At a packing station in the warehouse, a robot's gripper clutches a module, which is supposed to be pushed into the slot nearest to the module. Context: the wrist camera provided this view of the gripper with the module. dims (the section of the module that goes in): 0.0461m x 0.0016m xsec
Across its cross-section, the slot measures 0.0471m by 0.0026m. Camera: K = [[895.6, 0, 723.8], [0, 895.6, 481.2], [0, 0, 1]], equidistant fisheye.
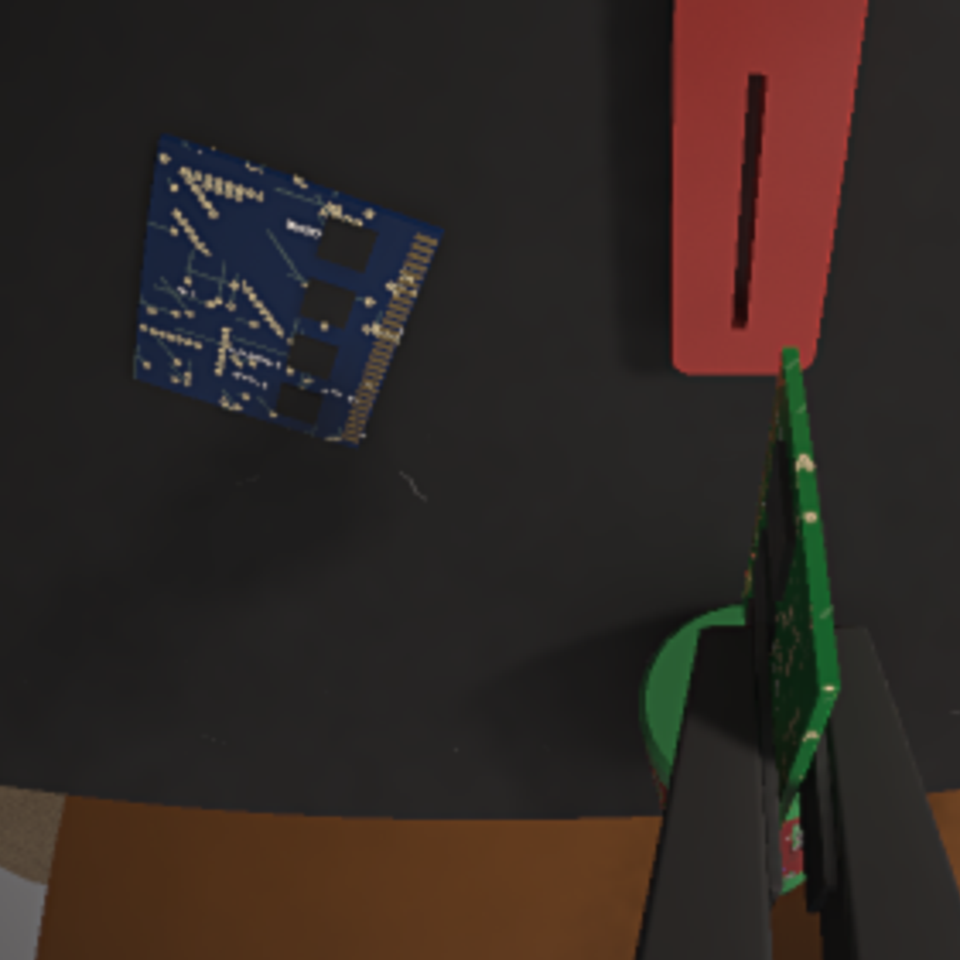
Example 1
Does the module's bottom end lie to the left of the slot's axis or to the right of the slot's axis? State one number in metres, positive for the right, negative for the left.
-0.0020
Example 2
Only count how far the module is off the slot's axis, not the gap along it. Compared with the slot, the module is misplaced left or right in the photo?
Left
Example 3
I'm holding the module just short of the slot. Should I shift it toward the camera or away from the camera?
I should shift it toward the camera.
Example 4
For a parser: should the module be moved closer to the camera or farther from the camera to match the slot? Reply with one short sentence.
It should be moved closer to the camera.
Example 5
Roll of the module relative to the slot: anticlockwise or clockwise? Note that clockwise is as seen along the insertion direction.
clockwise
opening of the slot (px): (747, 214)
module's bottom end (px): (766, 490)
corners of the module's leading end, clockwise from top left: (781, 348), (797, 348), (754, 593), (742, 593)
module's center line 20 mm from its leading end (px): (777, 636)
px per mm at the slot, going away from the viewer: 5.4
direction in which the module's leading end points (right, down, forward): [-0.03, -0.77, 0.64]
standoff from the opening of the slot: 0.0467 m
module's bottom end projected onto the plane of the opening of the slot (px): (739, 253)
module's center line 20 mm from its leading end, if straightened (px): (781, 638)
